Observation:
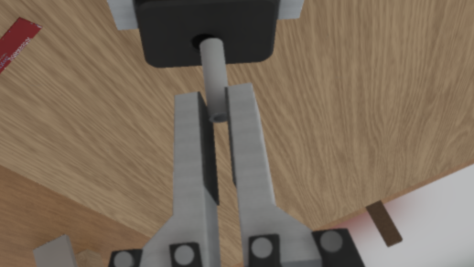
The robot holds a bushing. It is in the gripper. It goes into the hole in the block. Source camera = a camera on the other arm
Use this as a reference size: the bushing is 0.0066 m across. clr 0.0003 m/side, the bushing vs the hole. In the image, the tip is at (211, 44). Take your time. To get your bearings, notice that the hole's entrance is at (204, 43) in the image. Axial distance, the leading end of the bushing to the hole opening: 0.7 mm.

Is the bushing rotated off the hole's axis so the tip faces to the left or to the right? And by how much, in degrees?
4° left

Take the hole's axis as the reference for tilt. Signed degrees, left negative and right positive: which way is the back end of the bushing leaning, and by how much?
+4°
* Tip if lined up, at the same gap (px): (204, 45)
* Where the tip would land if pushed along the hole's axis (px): (211, 42)
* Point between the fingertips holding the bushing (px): (218, 104)
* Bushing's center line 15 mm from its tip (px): (216, 90)
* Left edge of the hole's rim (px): (191, 44)

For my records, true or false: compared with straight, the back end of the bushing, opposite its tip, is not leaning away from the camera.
False

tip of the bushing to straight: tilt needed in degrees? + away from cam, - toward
+10°

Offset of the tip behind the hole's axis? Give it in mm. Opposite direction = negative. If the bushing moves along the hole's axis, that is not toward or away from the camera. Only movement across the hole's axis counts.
-0.3
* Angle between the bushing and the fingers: 3°
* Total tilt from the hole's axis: 11°
